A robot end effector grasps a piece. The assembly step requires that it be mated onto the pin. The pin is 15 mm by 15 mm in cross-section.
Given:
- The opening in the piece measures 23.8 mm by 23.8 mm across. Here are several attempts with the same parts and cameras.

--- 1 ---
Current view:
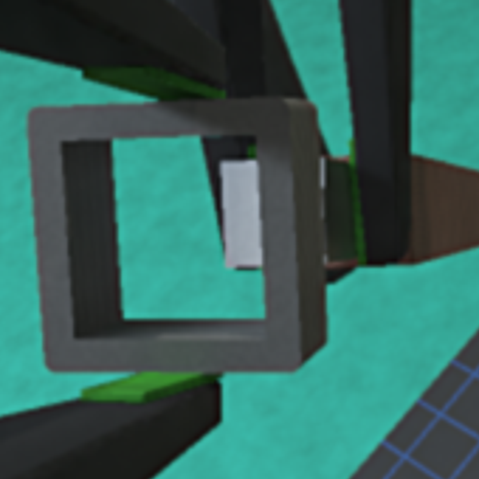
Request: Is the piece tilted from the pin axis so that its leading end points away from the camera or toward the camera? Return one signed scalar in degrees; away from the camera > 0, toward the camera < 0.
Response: +3
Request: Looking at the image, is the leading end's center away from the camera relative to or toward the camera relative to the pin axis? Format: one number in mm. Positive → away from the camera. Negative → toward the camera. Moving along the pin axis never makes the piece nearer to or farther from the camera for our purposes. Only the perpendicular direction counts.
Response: +4.7
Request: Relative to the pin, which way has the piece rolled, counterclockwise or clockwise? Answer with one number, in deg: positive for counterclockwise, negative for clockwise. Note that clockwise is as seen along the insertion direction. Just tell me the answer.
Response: -1
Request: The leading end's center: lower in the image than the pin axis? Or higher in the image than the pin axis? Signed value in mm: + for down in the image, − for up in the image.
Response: +1.8
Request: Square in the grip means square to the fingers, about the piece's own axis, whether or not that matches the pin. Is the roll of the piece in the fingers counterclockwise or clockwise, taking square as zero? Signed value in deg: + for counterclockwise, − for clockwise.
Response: +1
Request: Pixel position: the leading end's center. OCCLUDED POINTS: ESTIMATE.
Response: x=204, y=228

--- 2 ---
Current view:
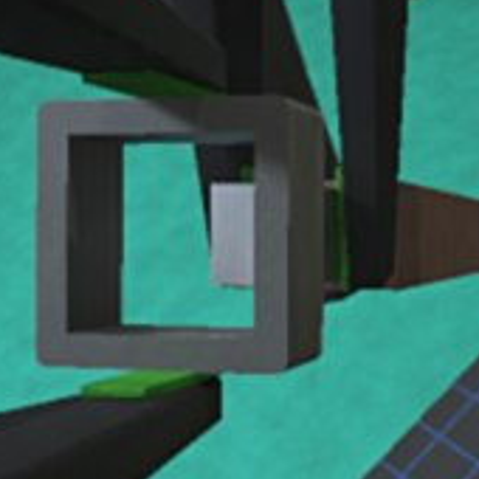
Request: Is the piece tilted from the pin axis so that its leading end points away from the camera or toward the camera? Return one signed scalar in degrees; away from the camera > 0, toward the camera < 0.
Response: 0
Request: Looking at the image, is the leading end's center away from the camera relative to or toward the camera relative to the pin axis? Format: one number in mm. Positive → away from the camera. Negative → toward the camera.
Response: 0.0
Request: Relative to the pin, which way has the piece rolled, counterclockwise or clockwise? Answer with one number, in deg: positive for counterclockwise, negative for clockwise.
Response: 0
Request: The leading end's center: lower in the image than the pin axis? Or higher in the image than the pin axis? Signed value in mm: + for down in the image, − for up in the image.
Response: 0.0
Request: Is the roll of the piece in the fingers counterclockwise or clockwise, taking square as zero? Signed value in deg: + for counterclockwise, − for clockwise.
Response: 0
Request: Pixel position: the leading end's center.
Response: x=207, y=234

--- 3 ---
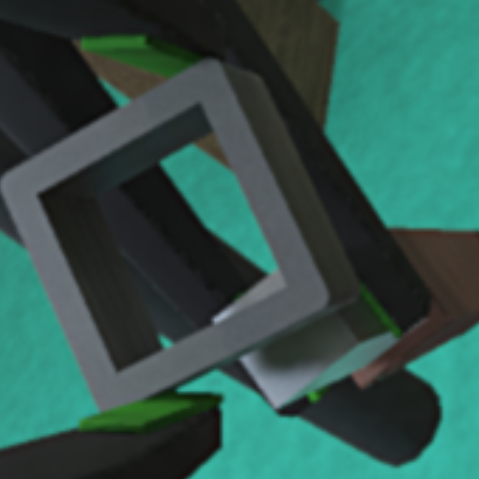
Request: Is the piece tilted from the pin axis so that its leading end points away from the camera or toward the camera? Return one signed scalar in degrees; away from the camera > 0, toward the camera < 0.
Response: 0
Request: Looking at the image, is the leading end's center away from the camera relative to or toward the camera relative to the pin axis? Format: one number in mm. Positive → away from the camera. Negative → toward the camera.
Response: +6.2
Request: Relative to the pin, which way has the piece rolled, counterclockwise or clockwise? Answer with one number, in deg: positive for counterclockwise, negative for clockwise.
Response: -11
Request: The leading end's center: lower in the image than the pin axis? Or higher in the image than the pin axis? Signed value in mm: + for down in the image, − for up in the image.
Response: -13.7
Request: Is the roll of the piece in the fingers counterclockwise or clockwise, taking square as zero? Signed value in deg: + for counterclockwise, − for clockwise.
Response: +27
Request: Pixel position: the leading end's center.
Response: x=207, y=237

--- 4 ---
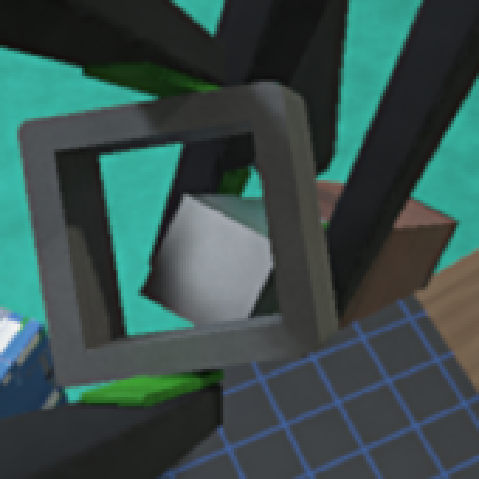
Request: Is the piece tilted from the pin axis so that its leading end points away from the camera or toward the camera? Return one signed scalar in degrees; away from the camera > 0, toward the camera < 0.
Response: +5
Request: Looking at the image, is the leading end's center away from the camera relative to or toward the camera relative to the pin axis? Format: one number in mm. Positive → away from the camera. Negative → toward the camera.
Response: -0.8
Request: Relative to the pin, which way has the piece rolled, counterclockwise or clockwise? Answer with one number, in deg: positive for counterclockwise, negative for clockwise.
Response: +36
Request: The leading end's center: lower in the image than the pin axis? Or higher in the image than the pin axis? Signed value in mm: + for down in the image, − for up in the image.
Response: -5.0
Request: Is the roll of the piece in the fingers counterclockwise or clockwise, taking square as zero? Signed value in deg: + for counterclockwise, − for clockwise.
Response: +9
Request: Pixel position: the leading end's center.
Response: x=201, y=232
